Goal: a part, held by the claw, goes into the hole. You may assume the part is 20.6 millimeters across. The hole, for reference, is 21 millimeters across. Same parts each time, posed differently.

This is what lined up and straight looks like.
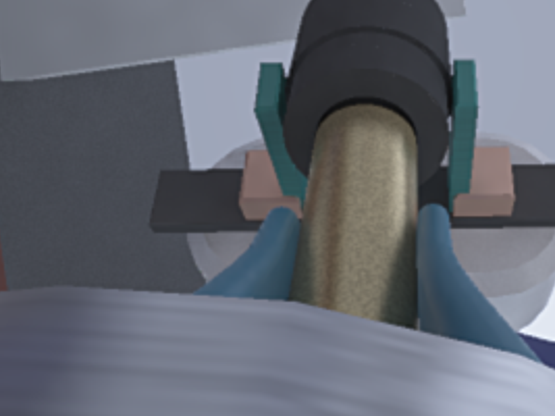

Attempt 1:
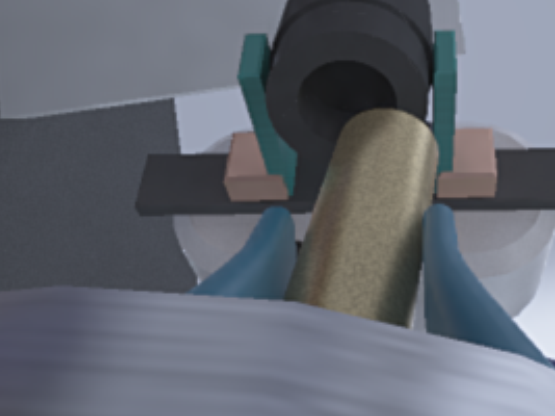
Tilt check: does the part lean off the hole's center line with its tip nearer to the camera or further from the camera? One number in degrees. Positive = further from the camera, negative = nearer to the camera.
-1
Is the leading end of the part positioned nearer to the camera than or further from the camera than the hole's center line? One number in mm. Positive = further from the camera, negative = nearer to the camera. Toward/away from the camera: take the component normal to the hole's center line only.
5.1
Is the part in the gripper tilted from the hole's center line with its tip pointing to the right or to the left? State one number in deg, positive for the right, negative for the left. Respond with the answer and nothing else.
7
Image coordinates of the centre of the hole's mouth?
(347, 103)

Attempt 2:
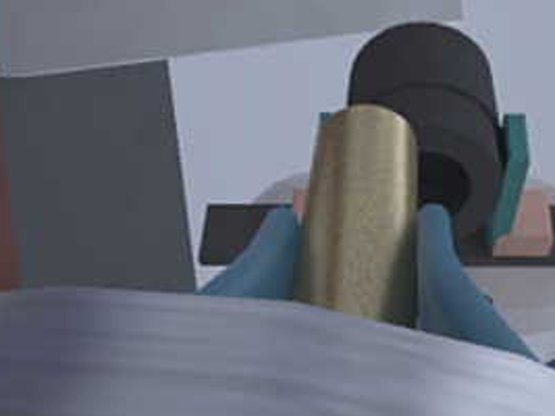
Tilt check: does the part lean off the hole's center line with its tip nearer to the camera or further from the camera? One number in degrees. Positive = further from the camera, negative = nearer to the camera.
0
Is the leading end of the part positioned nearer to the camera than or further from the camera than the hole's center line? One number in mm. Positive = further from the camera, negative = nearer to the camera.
-13.4
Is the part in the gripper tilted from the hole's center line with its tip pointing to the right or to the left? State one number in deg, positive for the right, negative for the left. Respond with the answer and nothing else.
0
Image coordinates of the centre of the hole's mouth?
(423, 188)

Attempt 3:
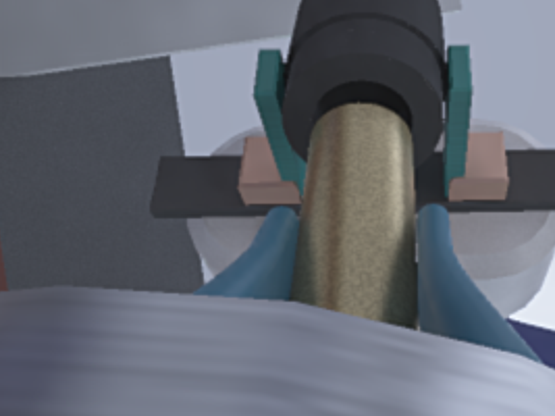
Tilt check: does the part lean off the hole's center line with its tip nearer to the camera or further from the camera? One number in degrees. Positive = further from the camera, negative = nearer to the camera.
-1
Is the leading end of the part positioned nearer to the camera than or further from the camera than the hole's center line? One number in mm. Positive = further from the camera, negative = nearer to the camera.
0.1
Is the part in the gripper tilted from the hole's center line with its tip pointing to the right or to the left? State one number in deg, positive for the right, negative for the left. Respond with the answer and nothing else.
-1
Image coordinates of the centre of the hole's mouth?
(363, 121)

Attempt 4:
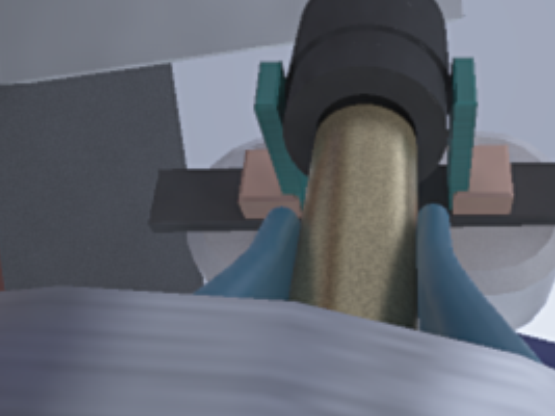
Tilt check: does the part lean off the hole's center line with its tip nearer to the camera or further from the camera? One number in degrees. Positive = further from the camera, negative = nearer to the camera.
0
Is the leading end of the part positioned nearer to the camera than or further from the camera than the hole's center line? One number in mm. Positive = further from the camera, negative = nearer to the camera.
0.1
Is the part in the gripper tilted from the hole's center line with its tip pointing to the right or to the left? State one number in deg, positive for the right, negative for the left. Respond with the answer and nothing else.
0
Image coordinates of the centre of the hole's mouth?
(365, 135)

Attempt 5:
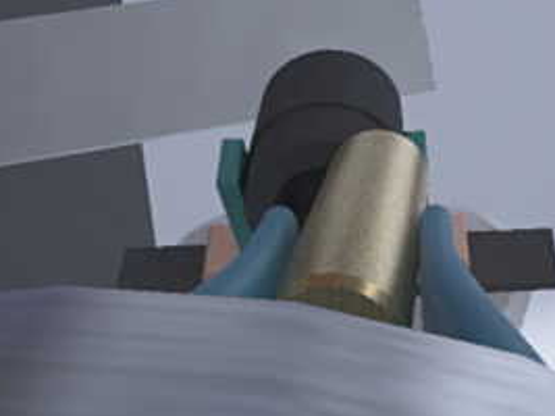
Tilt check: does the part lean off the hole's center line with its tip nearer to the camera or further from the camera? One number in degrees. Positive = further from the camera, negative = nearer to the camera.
11
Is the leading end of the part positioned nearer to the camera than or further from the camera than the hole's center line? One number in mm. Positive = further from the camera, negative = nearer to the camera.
-10.7
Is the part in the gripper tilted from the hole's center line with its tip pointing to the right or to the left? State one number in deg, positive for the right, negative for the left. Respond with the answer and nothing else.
7
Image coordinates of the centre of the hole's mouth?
(323, 207)

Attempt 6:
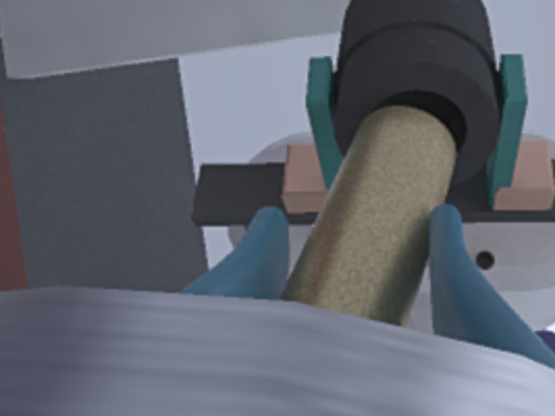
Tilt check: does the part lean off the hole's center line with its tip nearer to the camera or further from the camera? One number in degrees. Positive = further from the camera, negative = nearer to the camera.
0
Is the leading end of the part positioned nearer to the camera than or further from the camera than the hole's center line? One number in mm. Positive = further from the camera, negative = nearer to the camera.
0.2
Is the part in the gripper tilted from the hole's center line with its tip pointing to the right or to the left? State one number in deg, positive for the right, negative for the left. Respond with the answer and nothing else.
13
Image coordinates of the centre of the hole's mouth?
(416, 131)

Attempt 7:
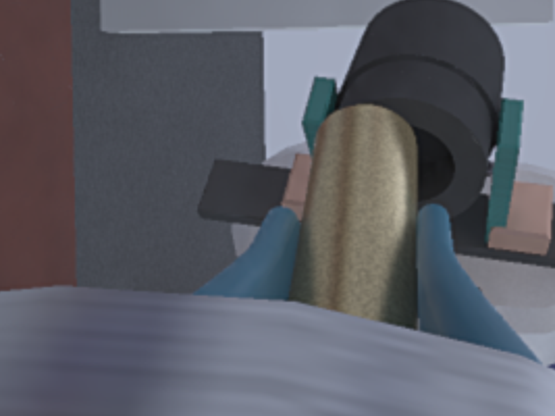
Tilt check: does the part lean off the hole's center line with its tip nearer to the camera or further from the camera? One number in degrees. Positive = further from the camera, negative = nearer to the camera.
3
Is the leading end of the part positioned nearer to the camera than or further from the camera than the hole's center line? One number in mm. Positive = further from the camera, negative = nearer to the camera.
-4.3
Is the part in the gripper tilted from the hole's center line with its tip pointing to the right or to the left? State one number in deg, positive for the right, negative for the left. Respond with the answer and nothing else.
-9
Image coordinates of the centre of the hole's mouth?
(405, 164)
